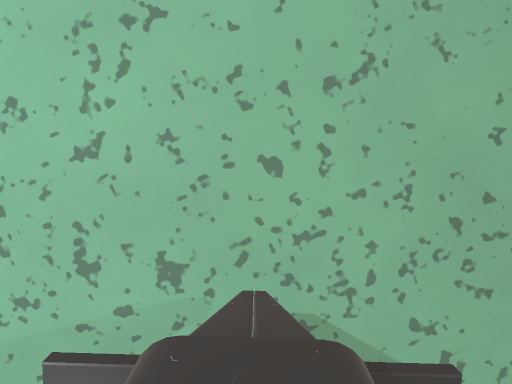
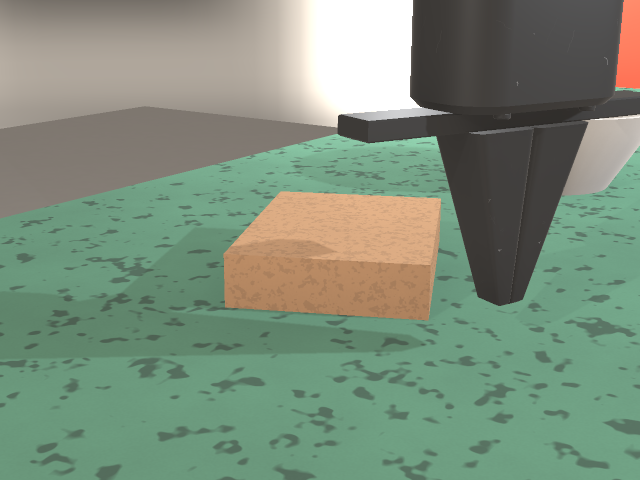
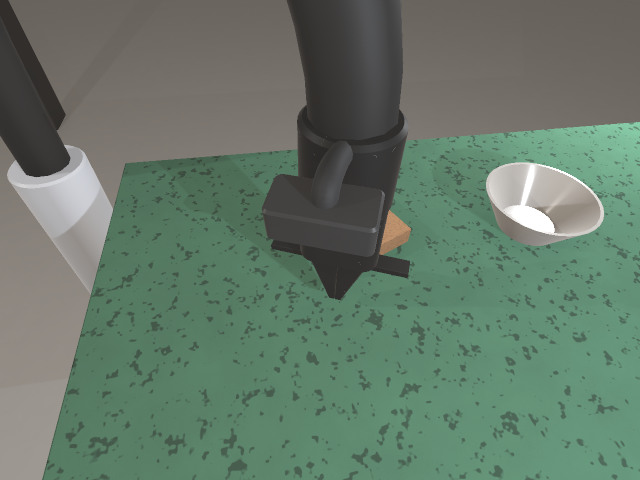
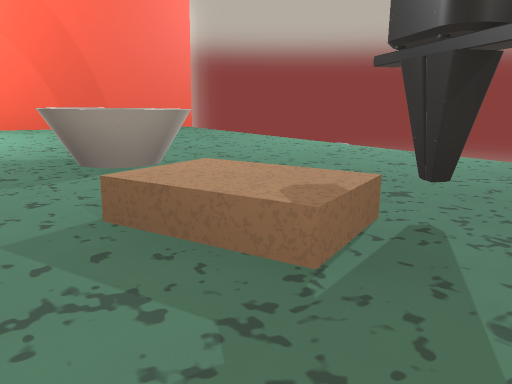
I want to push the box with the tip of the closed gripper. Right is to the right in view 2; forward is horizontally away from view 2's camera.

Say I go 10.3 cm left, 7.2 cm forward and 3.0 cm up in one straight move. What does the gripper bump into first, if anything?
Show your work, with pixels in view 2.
Path of the gripper's tip: (500, 300) to (205, 162)
Height above the table: 1.6 cm to 4.6 cm
Nothing is in the way.
Answer: Nothing
